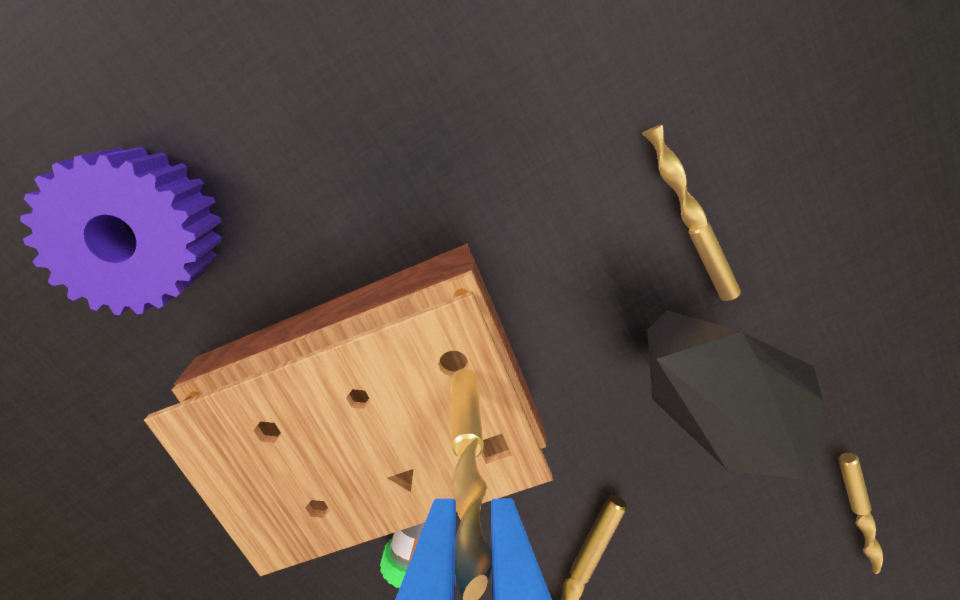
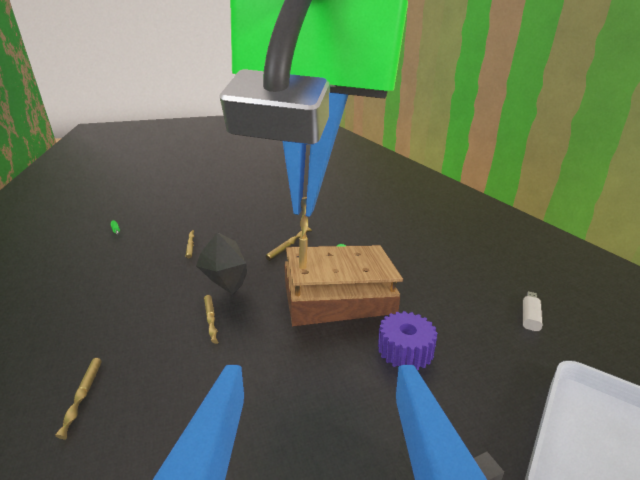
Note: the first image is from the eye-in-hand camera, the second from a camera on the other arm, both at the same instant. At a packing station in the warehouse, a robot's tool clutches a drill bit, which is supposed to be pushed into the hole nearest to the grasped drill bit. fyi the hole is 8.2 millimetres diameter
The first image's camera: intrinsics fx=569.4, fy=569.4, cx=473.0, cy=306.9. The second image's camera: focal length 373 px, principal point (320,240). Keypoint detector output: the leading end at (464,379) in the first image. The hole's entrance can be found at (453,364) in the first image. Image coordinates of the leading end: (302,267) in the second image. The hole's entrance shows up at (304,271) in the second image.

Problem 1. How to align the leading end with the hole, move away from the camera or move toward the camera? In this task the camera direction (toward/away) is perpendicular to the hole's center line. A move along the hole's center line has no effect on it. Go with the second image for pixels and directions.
Toward

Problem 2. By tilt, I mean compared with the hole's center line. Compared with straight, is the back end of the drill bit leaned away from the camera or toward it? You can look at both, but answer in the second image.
Away from the camera

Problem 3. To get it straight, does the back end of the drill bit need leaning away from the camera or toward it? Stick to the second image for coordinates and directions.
Toward the camera

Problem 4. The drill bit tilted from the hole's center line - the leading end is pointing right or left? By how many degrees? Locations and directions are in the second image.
Right, 1 degree

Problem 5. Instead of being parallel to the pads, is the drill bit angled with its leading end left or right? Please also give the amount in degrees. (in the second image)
Right, 2 degrees

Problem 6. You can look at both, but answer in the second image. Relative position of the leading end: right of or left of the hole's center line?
Left
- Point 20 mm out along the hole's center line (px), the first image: (451,402)
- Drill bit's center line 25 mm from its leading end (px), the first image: (467,432)
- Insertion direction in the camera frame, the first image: [-0.01, -0.38, 0.92]
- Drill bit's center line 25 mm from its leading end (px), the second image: (303,243)
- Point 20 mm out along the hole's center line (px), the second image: (305,253)
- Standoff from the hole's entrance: 1.4 mm
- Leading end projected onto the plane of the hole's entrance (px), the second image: (302,269)
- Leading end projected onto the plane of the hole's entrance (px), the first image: (464,376)

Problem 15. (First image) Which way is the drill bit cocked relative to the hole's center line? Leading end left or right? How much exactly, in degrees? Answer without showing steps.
Left, 2 degrees

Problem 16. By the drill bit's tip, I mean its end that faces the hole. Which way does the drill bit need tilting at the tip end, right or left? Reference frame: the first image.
Right

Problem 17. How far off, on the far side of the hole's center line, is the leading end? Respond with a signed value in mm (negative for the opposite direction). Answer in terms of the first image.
3.9
